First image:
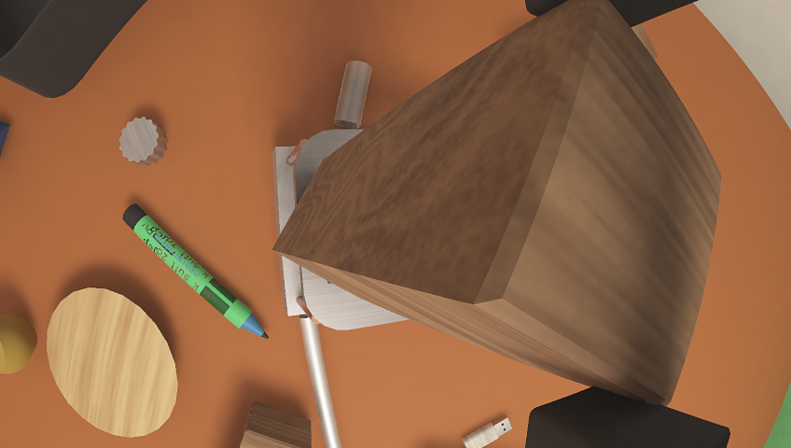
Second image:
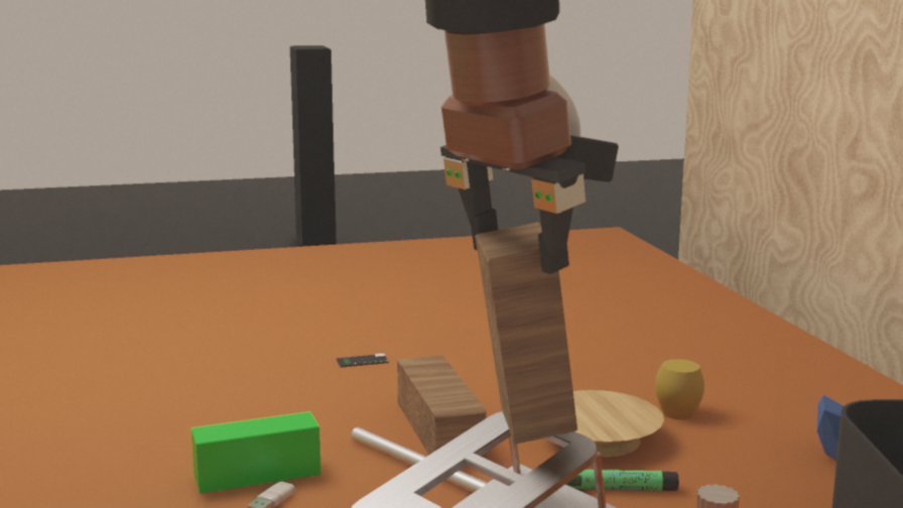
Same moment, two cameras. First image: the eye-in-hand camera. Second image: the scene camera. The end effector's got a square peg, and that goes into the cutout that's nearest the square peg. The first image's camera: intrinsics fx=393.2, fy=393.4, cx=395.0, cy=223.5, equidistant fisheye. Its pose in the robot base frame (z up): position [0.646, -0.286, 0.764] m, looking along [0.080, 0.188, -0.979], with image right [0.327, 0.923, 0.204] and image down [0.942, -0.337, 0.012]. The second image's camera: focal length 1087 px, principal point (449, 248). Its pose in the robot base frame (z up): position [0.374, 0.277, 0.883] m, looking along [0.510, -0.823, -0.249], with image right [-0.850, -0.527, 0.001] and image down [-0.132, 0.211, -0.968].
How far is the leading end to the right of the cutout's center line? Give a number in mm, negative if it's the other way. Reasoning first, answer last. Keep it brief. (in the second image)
Leading end at (539, 421), cutout at (521, 447)
Gap along the axis ≈ 9.7 mm
Pushed straight in, it lands at (540, 434)
Its miss has a component of 20.8 px to the right
Scale that way ≈ 1.64 px/mm
Offset = 20.8 / 1.64 = 12.7 mm
Final answer: 12.7
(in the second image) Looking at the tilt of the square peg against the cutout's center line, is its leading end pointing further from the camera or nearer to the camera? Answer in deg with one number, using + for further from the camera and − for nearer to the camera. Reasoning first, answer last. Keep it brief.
If it were straight, the square peg would be seen about 58° from end-on
It's seen about 56° from end-on
Its rear end leans 58 - 56 = 2° nearer to the camera, so its leading end points further from the camera
Final answer: 2
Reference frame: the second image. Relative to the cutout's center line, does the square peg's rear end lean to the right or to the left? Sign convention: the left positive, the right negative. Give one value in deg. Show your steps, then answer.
Leading end at (539, 421)
50 mm back along its center line: (529, 351)
If it were straight, that would be at (529, 349)
The difference has a component of 0.1 px to the left
At about 1.68 px/mm, that's 0.1 / 1.68 = 0.1 mm
Its rear end leans asin(0.1 / 50) = 0° that way
Final answer: 0
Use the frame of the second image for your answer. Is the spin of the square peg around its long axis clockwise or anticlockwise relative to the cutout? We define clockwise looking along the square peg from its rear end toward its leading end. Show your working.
Across its leading end, its midline runs from (510, 427) to (567, 415)
Matched to the cutout, that would run from (518, 435) to (558, 407)
So it's rolled about 34° clockwise
Final answer: clockwise
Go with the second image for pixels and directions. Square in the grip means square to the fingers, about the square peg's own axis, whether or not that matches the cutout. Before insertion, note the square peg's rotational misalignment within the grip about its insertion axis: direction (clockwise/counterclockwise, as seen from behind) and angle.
Clockwise, 30°
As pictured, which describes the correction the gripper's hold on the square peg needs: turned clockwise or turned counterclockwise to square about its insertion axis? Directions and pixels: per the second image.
It needs to be turned counterclockwise.
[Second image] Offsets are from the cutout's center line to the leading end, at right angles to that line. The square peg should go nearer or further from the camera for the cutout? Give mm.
Nearer, 11.2 mm.
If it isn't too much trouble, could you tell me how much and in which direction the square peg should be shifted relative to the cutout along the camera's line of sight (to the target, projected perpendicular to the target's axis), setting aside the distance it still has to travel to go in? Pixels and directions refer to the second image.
11.2 mm toward the camera
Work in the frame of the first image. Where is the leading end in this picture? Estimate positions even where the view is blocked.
(340, 229)
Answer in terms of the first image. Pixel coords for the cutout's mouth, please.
(373, 227)
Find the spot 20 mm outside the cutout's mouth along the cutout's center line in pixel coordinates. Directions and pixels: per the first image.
(391, 227)
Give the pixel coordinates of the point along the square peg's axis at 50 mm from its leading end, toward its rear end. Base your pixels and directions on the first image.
(394, 226)
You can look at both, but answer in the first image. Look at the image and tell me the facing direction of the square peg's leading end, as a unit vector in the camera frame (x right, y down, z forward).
[-0.42, 0.03, 0.91]
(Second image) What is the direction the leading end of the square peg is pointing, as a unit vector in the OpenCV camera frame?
[0.15, 0.90, 0.41]
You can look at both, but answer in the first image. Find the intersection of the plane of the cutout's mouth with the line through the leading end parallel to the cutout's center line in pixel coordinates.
(334, 229)
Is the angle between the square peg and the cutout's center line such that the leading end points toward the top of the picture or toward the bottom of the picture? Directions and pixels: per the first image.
down
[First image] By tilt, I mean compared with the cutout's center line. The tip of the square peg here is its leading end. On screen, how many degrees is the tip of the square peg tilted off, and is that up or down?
2°, down
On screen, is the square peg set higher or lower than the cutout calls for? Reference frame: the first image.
lower
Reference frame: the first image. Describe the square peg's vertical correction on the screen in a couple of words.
Move it up
